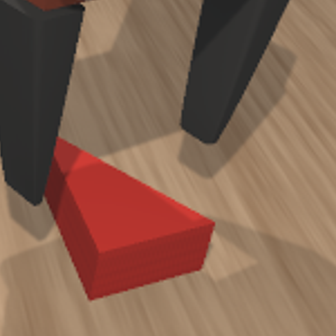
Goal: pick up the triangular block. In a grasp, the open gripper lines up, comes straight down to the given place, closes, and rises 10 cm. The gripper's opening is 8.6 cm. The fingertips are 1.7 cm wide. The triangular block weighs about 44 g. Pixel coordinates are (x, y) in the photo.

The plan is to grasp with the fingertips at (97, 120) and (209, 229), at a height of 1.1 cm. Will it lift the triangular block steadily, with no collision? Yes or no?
No
